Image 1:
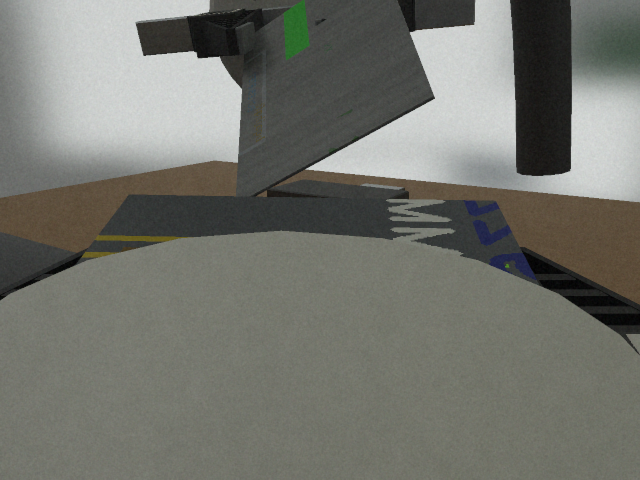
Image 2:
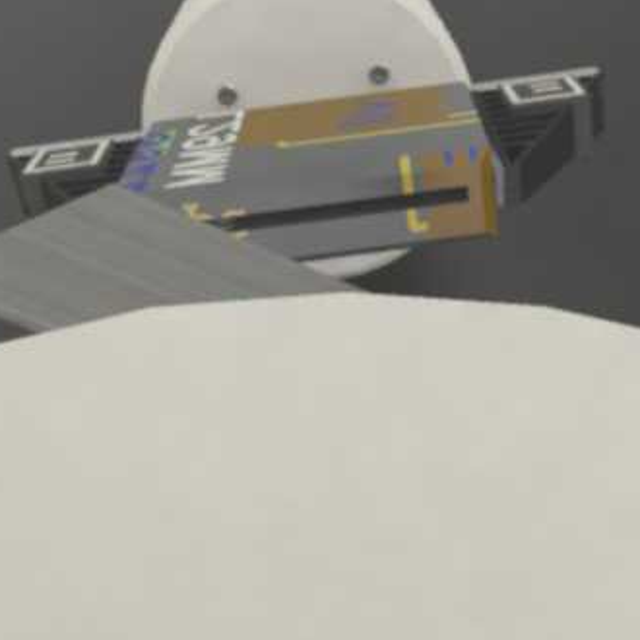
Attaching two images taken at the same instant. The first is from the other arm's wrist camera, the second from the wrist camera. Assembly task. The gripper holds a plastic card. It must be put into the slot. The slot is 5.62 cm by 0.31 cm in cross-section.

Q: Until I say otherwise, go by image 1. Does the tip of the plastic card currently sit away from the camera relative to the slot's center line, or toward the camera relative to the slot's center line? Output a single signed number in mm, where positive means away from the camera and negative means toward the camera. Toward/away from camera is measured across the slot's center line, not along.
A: -4.1
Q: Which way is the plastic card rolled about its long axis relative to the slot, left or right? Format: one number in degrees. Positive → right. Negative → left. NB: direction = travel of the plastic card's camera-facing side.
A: -33
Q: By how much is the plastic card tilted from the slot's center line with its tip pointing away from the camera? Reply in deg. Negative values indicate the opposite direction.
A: 15
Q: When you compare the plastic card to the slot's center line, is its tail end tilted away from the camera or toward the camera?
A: toward
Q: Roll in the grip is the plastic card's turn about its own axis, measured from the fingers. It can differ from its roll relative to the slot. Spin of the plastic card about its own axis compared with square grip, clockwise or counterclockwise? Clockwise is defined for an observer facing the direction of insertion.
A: clockwise
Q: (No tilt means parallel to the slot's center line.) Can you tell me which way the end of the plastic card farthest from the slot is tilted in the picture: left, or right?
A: Left
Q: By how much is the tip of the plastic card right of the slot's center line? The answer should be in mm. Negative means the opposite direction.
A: 2.9
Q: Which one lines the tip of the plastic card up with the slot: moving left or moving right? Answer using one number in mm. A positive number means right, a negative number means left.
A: -2.9
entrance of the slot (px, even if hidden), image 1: [307, 226]
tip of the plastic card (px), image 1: [327, 155]
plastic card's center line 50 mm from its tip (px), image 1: [314, 49]
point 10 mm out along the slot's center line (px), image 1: [310, 202]
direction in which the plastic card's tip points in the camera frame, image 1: [0.07, 0.73, -0.68]
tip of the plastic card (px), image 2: [281, 257]
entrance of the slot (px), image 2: [311, 214]
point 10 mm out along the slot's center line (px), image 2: [309, 236]
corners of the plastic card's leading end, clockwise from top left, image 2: [122, 187], [432, 319], [430, 324], [120, 192]
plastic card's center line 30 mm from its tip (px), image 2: [281, 291]
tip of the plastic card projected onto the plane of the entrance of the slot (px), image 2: [289, 196]
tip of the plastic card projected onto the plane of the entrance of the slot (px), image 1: [324, 209]
